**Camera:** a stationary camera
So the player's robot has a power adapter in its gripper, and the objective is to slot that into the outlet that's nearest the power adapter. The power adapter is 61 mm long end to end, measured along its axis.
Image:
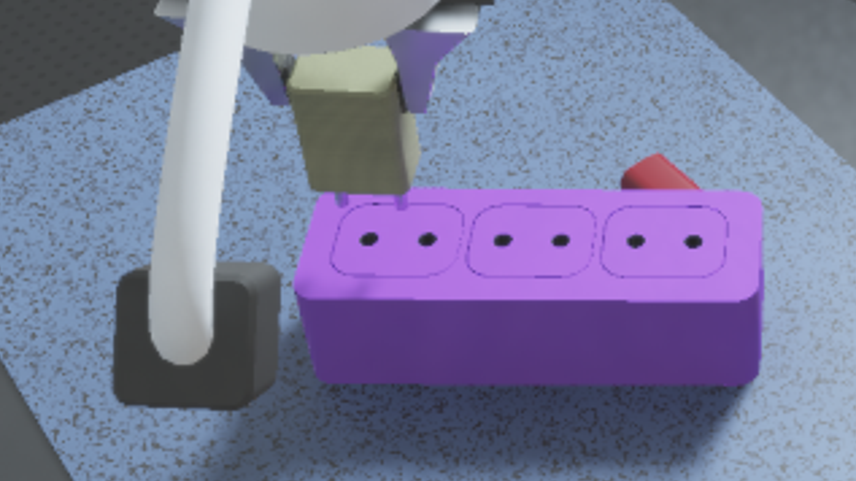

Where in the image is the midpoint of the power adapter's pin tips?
(372, 205)
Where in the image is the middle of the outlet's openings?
(398, 239)
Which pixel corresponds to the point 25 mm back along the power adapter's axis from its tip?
(362, 151)
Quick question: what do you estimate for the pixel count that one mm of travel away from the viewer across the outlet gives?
2.2
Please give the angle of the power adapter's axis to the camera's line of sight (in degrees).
43.8 degrees
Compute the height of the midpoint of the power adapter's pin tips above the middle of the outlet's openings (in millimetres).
18 mm
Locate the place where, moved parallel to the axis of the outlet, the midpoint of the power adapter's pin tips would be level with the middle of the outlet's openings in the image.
(380, 245)
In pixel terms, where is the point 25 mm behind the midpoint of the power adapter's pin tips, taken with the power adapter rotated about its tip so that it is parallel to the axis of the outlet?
(361, 149)
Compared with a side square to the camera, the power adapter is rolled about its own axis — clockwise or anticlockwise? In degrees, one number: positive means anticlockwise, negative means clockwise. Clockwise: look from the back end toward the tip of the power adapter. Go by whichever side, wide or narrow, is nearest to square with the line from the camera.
-20.9
